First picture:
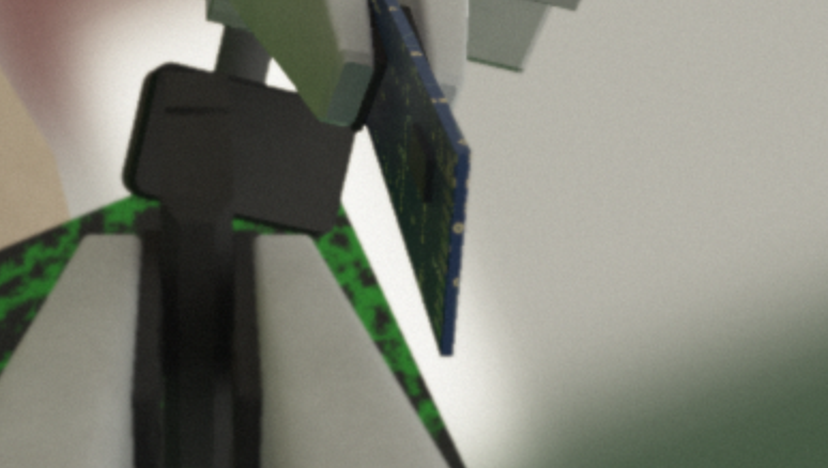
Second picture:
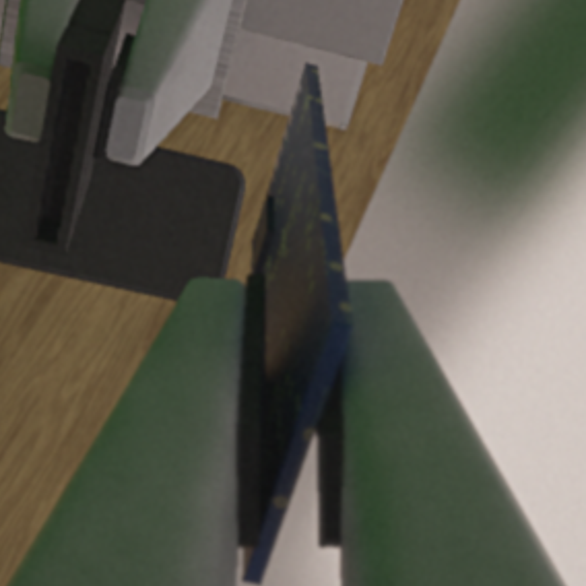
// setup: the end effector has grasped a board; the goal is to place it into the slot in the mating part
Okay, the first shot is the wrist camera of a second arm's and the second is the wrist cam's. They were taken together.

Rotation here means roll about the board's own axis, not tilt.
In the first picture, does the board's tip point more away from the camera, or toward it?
Toward
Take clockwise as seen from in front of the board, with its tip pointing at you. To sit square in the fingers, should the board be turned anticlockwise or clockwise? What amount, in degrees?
Clockwise, 16°
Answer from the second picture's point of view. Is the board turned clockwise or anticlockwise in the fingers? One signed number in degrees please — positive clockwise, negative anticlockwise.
16
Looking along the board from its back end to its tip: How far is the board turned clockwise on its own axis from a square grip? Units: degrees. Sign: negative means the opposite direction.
16
